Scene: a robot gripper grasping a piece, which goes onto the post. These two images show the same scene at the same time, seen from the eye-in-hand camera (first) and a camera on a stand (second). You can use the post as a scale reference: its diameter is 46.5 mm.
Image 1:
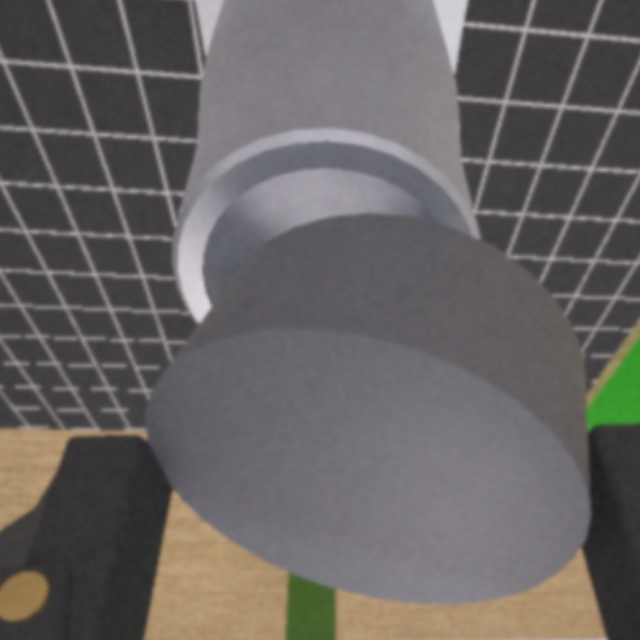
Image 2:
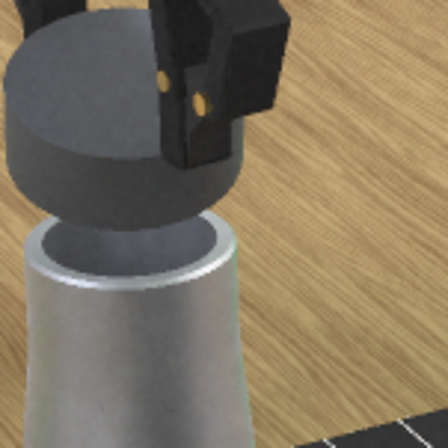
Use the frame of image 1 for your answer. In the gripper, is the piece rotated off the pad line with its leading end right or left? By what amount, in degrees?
right, 16 degrees
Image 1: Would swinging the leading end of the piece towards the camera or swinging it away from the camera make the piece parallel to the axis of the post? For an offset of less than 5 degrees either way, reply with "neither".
towards
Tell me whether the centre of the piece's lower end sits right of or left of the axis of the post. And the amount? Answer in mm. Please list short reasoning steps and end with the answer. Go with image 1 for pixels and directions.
Leading end at [390, 390], post at [331, 292]
Gap along the axis ≈ 16.2 mm
Pushed straight on, it lands at [383, 311]
Its miss has a component of 52.1 px right
Scale that way ≈ 6.38 px/mm
Offset = 52.1 / 6.38 = 8.2 mm
=> right, 8.2 mm
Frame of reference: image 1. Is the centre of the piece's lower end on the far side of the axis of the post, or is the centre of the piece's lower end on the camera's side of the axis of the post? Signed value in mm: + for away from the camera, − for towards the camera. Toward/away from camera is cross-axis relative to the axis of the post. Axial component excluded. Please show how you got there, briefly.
Image 1: leading end at [390, 390], post at [331, 292]
Image 2: leading end at [124, 153], post at [129, 239]
Let g be the gap along the axis, d the offset away from image 1's camera, and s the offset to the right in image 1
s ≈ 8.2 mm
In image 1 it looks 13.2 mm out along the axis: 0.65 g + 0.76 d - 0.06 s = 13.2
In image 2 it looks -0.3 mm across the axis (right is positive): 0.87 d - 0.49 s = -0.3
Solving: g = 16.1 mm, d = 4.3 mm
=> 4.3
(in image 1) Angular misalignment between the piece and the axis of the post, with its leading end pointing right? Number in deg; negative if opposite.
16
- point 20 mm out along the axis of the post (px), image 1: [330, 394]
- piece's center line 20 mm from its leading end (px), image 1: [355, 505]
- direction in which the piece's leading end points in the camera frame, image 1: [0.23, -0.75, 0.61]
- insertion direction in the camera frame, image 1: [-0.04, -0.84, 0.54]
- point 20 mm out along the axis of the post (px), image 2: [125, 154]
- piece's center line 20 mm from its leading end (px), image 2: [124, 81]
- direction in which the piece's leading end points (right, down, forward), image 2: [0.02, 0.74, 0.67]
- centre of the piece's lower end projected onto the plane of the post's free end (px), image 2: [127, 222]
